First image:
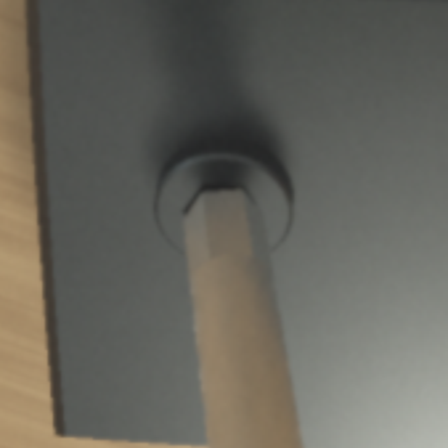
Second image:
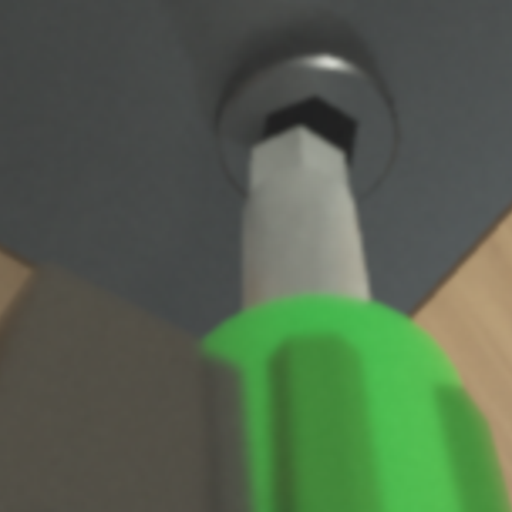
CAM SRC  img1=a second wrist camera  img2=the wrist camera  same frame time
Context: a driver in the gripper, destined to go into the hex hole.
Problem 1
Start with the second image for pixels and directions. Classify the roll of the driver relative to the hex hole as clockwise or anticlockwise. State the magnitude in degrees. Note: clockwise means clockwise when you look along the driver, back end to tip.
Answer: Anticlockwise, 3°
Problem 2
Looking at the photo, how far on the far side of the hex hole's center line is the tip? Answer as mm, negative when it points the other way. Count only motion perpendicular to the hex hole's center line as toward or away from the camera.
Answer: 1
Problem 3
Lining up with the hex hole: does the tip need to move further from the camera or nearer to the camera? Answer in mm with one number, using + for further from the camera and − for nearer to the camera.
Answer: -1
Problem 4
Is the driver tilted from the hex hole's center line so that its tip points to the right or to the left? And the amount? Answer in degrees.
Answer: Right, 1°
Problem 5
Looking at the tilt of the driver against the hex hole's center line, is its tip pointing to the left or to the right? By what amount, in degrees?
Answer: Right, 1°
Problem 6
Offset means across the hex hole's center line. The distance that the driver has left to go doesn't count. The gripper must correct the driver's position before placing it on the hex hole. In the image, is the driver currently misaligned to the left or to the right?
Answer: To the left
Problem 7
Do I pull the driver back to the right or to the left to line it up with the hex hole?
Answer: right
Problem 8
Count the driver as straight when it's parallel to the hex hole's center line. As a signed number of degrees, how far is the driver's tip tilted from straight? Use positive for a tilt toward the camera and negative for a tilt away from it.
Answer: -11°
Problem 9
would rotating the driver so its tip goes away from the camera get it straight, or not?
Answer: no
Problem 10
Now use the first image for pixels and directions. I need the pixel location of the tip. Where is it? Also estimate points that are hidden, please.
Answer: [223, 213]
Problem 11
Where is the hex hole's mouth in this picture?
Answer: [223, 213]
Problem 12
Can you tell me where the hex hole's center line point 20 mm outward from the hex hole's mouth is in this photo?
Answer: [210, 339]
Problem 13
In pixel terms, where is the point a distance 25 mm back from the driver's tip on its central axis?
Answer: [249, 402]
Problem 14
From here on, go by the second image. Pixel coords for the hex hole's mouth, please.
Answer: [308, 141]
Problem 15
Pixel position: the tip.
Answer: [295, 173]
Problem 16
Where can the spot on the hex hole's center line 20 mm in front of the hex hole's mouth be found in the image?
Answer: [332, 279]
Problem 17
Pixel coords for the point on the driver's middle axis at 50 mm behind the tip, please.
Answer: [321, 484]
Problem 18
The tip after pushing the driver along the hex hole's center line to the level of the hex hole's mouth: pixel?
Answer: [293, 157]
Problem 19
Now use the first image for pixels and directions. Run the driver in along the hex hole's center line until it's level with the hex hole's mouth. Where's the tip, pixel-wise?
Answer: [224, 198]
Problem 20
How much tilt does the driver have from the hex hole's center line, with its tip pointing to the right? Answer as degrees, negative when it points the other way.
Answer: -9
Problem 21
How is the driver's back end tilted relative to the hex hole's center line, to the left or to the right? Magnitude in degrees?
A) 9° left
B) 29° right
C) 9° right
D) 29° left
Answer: C
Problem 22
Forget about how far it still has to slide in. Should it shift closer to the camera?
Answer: No
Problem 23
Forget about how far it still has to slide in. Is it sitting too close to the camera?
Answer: Yes
